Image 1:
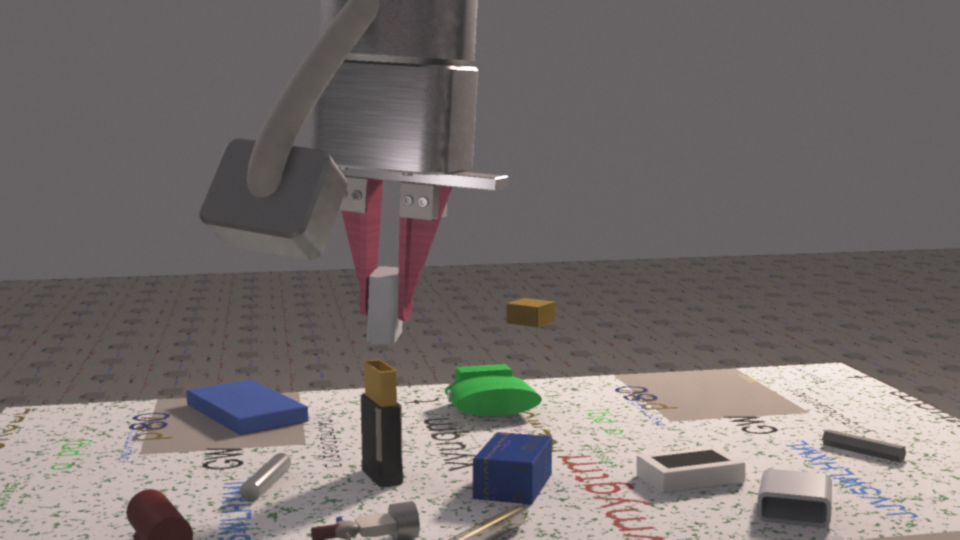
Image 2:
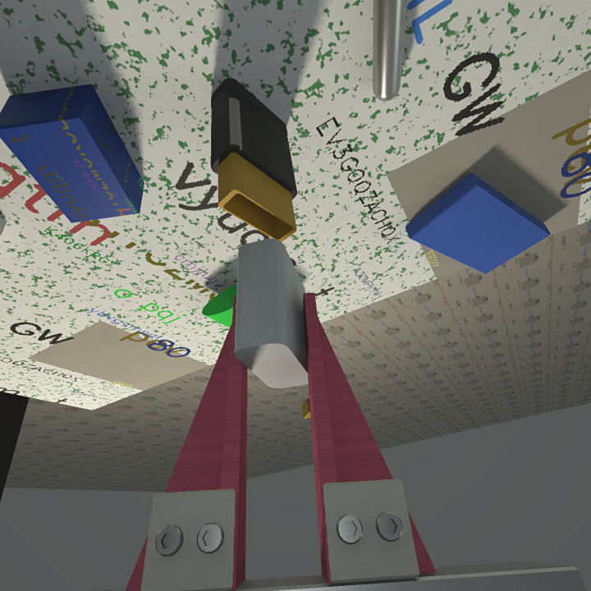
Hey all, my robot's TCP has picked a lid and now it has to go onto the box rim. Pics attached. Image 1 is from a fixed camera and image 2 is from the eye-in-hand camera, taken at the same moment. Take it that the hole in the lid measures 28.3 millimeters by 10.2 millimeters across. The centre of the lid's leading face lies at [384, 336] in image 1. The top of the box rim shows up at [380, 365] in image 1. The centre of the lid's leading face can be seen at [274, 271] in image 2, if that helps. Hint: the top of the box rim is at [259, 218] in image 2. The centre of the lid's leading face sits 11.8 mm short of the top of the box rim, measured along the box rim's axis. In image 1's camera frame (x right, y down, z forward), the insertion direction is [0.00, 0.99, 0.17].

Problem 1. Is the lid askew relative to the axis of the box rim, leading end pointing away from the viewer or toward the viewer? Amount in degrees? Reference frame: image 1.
1° away
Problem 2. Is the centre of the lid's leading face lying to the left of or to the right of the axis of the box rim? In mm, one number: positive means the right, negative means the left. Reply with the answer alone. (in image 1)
+2.6
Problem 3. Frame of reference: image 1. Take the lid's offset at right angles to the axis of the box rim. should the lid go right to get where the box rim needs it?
no
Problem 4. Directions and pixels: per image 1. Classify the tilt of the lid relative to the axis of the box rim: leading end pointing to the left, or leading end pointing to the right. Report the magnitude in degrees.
4° left
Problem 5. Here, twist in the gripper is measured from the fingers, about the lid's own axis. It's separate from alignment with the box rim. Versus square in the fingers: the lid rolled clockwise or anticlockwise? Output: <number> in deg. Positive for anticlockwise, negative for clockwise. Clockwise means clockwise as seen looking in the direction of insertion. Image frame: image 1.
+16
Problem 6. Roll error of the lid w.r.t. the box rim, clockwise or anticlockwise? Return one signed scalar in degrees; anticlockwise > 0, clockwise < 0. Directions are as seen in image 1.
-28
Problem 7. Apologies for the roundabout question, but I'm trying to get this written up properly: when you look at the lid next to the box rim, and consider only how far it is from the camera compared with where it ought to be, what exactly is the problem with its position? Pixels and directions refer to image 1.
It's too far from the camera
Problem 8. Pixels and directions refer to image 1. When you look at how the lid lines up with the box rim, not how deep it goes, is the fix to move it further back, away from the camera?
No
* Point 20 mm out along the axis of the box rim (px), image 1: [379, 326]
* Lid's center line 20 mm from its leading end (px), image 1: [386, 298]
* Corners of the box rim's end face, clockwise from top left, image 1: [363, 360], [379, 359], [397, 370], [380, 372]
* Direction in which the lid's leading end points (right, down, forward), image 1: [-0.06, 0.98, 0.18]
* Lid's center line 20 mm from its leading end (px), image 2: [275, 326]
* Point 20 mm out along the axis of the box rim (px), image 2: [264, 269]
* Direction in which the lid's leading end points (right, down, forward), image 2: [-0.05, -0.84, 0.54]
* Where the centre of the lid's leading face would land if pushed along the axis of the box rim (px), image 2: [271, 244]
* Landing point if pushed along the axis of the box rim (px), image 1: [385, 359]
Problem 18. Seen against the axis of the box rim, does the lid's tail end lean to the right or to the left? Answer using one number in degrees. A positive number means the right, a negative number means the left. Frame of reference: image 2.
-4
